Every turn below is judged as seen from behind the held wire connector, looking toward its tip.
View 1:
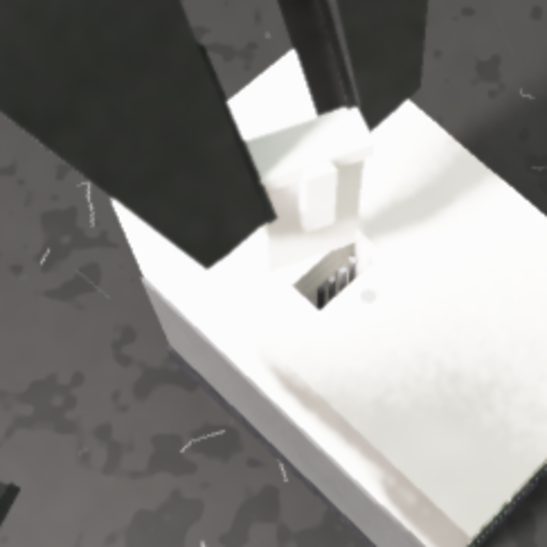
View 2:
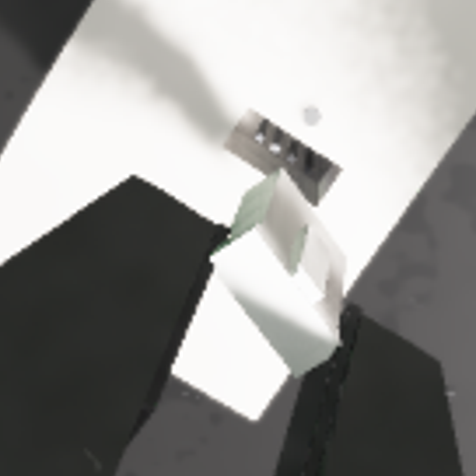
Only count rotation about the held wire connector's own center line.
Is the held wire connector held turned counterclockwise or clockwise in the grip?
Clockwise
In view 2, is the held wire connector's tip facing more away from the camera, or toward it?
Away
